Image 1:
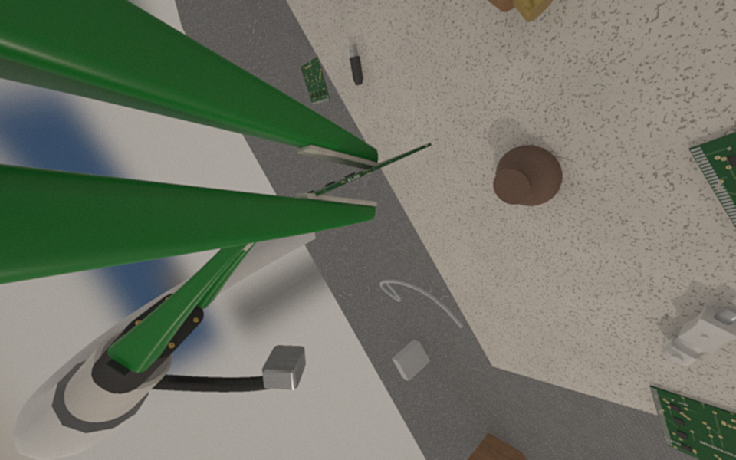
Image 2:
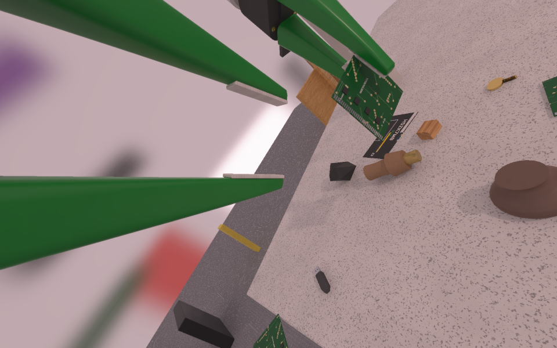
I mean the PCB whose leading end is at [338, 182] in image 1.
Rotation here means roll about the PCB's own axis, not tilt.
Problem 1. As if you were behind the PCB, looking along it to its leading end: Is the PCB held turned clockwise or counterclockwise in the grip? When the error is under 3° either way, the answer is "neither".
Counterclockwise
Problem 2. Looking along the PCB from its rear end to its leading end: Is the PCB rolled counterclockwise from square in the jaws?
Yes
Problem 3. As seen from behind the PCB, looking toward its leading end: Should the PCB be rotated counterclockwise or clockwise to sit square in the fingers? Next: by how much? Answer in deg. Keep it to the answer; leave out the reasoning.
Clockwise, 28°
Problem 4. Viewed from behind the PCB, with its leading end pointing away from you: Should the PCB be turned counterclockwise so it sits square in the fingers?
No
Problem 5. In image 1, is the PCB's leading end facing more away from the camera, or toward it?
Away
